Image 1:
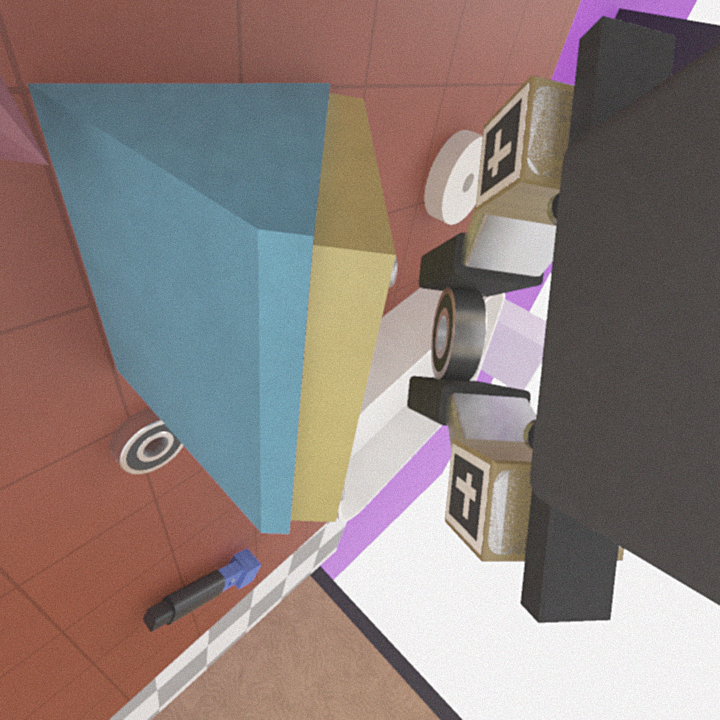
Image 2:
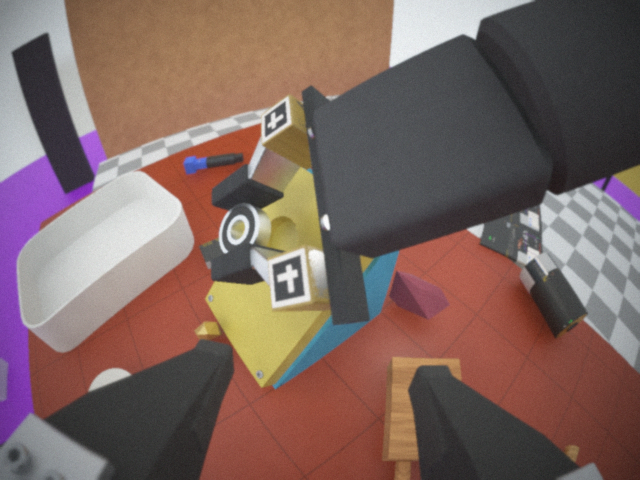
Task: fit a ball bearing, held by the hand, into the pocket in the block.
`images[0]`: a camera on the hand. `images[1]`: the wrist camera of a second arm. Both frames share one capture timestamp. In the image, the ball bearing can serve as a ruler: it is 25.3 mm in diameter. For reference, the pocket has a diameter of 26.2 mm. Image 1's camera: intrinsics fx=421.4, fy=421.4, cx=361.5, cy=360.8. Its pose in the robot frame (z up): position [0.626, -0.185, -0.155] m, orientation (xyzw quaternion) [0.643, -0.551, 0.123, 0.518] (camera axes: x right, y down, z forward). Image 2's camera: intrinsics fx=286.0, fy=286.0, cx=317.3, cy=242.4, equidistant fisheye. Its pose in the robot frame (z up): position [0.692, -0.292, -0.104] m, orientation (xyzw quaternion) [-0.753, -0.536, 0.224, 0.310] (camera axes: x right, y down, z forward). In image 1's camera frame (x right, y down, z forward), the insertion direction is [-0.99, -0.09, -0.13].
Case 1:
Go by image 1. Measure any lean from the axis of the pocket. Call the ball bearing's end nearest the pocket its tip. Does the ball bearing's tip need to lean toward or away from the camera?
It needs to lean toward the camera.
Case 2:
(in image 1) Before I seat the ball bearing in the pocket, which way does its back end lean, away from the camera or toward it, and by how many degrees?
Toward the camera, by 4.0 degrees.
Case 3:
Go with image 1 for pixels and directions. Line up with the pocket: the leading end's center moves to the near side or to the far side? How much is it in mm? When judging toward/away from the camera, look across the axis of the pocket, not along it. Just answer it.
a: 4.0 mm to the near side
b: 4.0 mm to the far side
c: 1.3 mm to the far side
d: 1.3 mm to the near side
b
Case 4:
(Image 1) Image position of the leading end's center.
(441, 333)
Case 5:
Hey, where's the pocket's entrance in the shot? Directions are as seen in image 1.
(348, 337)
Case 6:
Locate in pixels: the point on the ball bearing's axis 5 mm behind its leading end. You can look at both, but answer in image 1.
(459, 335)
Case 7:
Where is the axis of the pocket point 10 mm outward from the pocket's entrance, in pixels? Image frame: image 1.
(383, 341)
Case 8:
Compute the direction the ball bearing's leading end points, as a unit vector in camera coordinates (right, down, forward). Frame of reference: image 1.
[-0.99, -0.09, -0.06]
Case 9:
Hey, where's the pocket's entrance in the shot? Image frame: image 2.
(278, 240)
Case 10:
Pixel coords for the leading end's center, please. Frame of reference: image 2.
(249, 233)
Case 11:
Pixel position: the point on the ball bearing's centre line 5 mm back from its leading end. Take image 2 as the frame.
(242, 231)
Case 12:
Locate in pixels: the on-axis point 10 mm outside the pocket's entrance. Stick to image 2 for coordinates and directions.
(265, 236)
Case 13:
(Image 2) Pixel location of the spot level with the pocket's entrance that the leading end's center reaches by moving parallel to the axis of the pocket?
(284, 244)
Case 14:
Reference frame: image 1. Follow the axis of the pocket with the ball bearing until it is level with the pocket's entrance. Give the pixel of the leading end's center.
(351, 324)
